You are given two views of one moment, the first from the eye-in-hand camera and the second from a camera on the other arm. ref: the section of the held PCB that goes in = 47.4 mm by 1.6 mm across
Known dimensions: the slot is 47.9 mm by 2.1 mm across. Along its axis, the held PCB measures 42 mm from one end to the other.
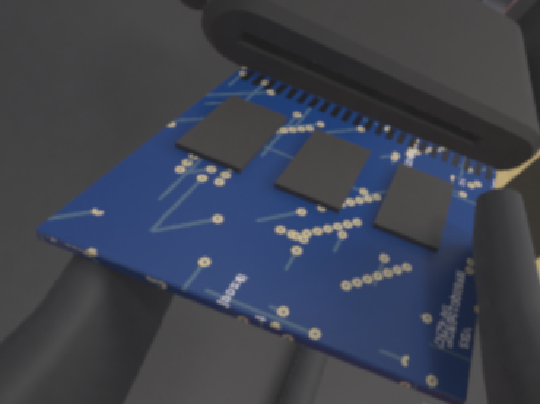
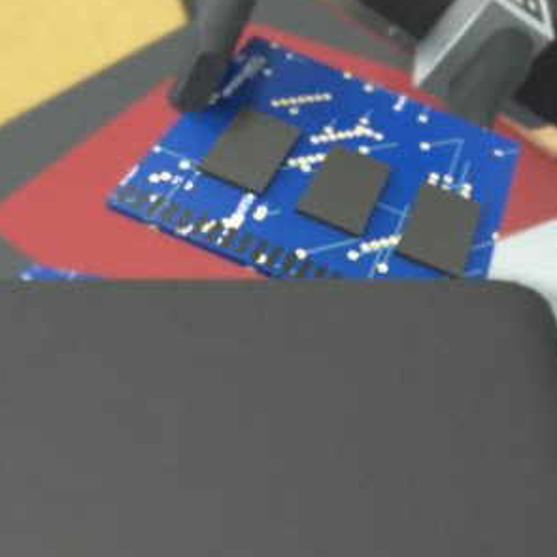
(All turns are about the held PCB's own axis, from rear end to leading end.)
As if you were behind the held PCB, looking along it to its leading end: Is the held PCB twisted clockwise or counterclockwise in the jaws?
Clockwise
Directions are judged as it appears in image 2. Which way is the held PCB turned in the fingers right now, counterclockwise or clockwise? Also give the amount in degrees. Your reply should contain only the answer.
Counterclockwise, 19°
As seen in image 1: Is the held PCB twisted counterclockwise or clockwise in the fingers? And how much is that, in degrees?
Clockwise, 19°
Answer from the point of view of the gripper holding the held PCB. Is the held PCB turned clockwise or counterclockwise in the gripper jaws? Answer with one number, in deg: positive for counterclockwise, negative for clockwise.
-19
